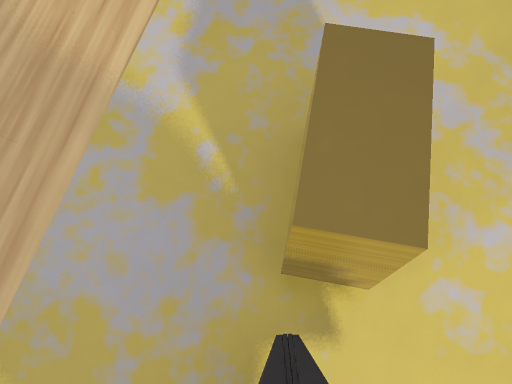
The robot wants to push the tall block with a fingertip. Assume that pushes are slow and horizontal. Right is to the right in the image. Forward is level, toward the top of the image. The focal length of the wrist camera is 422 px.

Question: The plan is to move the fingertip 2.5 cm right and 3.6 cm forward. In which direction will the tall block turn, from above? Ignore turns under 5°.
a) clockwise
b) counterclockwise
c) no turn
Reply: b

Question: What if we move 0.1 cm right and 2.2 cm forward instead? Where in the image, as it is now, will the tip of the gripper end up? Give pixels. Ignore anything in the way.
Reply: [286, 277]

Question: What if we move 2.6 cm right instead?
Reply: [364, 341]
